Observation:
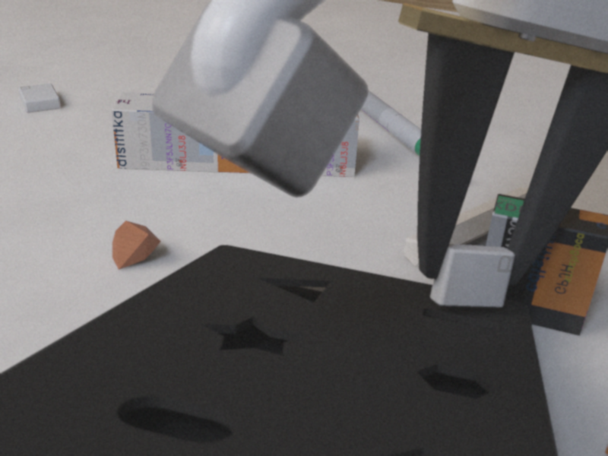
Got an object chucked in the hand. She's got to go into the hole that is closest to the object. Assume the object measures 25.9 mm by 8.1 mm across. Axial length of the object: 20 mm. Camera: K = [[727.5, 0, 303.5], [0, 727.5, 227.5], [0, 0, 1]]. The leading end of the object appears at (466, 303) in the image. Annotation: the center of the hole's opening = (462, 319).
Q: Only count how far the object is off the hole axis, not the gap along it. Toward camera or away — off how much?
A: 10 mm away from the camera.
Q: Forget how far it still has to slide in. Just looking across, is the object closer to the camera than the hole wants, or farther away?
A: farther away
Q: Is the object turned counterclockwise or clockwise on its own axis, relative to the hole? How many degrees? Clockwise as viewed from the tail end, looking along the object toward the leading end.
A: 33° counterclockwise
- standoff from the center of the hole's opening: 3 mm
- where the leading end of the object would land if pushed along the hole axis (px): (464, 311)
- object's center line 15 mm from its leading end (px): (475, 262)
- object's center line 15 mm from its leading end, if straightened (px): (474, 262)
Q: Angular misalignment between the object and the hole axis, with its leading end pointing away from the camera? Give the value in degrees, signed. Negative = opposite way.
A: 1
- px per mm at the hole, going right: 3.1
